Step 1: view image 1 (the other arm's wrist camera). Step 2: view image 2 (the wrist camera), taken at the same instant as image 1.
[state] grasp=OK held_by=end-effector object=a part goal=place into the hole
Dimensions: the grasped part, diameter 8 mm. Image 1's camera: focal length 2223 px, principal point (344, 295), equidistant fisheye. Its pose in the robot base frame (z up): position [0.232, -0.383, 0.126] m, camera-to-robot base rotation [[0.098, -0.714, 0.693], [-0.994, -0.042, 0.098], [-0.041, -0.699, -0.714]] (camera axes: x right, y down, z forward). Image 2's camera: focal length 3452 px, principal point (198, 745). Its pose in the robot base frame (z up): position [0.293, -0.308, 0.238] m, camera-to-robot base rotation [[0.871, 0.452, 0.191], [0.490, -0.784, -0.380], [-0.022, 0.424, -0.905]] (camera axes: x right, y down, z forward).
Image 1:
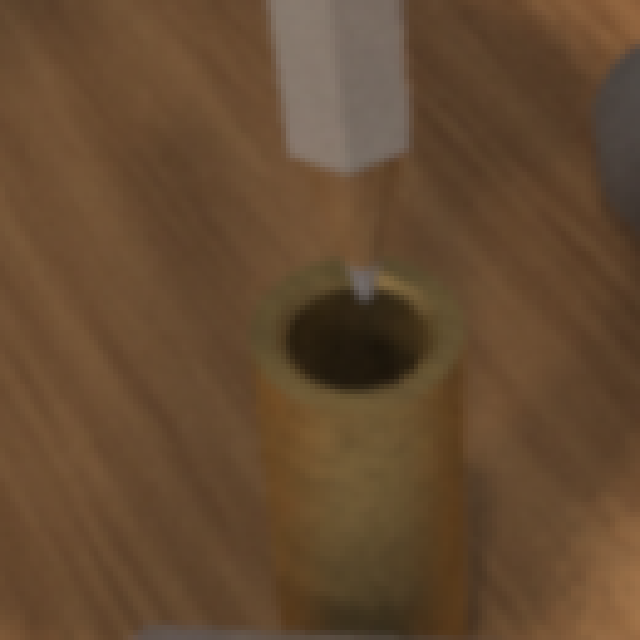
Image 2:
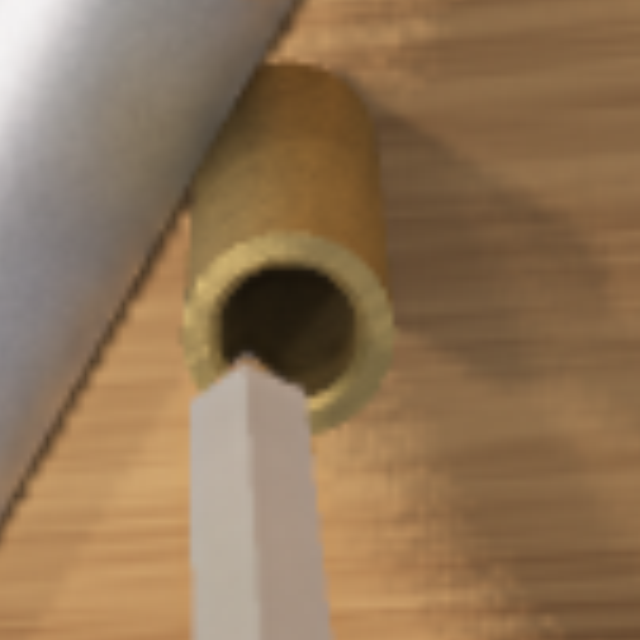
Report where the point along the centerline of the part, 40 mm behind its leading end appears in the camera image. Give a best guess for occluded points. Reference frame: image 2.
(259, 585)
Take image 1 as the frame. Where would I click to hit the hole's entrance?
(357, 330)
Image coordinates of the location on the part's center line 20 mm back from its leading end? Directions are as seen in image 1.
(340, 41)
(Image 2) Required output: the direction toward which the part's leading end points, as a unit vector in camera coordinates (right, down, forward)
[0.00, -0.40, 0.92]
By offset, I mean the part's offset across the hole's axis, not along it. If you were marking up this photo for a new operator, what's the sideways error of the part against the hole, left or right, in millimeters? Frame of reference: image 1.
Right, 0.7 mm
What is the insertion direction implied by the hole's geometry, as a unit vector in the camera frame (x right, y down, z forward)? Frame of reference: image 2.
[0.02, -0.42, 0.91]
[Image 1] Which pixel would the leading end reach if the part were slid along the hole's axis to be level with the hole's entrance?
(369, 359)
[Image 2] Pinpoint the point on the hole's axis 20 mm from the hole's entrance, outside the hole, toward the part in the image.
(288, 443)
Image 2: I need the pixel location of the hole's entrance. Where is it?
(288, 336)
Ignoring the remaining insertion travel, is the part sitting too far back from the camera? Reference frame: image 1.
No.
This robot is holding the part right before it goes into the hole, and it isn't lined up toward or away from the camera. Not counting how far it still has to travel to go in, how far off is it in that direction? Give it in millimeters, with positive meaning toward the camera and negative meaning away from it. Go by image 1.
+2.6 mm
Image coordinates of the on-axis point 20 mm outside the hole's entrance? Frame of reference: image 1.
(344, 93)
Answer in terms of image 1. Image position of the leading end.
(366, 295)
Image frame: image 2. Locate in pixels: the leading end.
(246, 361)
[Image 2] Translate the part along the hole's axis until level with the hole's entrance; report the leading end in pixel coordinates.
(247, 332)
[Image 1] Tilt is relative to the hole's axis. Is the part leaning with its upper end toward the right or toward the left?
Its upper end is leaning toward the left.
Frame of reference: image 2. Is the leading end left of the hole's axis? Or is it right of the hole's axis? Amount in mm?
Left, 2.6 mm
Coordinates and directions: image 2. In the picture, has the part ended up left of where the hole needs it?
Yes
